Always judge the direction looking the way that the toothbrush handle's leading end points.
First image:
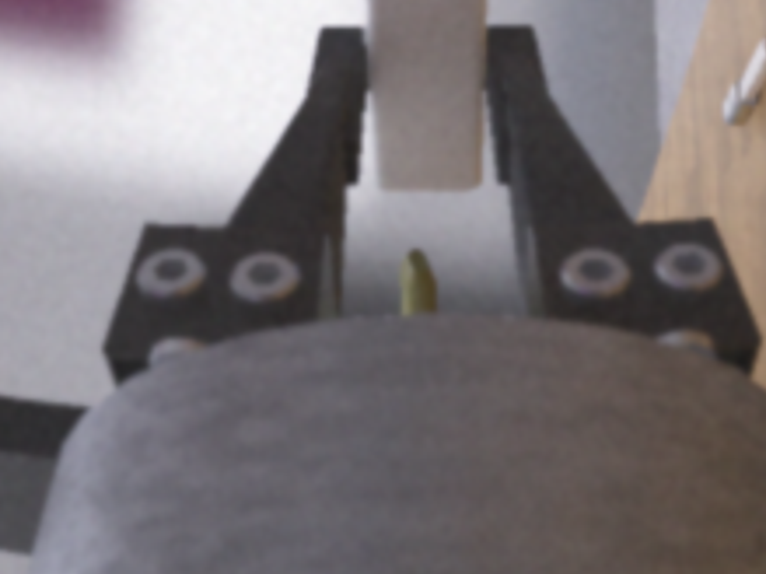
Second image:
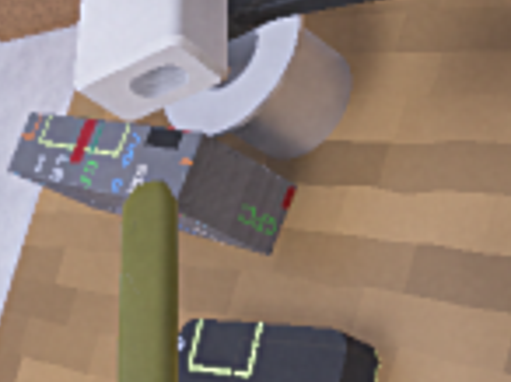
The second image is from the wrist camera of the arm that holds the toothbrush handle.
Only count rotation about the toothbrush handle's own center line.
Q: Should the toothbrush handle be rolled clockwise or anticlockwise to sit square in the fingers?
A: clockwise
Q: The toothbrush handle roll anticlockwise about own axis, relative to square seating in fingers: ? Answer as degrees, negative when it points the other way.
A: 24
